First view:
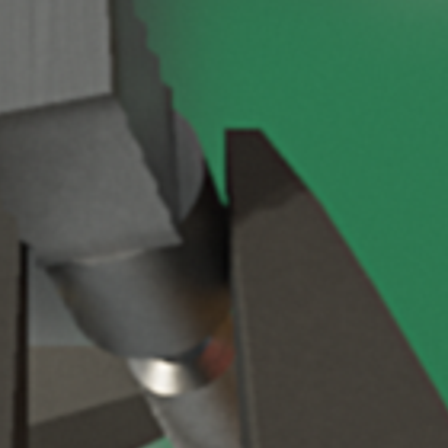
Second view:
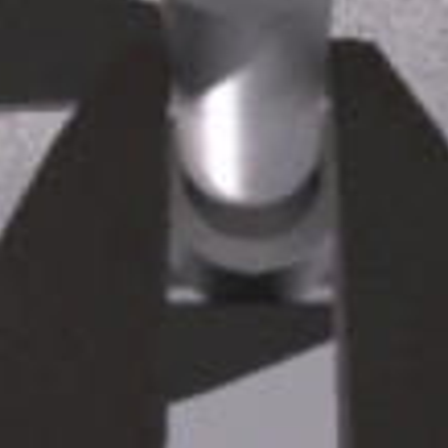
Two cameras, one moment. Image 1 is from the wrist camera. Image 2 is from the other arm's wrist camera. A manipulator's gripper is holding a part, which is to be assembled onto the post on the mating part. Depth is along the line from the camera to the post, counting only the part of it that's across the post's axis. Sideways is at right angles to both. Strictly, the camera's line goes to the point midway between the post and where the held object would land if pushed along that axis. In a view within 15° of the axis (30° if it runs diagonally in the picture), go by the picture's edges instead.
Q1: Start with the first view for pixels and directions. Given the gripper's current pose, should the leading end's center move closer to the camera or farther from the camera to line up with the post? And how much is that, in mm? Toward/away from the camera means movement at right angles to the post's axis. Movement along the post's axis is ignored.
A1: 0.2 mm closer
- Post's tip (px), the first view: [177, 331]
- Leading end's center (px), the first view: [155, 279]
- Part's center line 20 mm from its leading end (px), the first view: [98, 160]
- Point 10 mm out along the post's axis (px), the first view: [152, 281]
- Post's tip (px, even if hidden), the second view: [249, 144]
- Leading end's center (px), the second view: [252, 172]
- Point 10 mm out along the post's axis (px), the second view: [249, 175]
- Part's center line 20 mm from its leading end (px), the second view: [252, 227]
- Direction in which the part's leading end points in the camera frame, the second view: [-0.02, -0.29, -0.96]
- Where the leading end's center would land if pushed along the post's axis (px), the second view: [252, 141]
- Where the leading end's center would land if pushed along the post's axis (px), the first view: [179, 329]
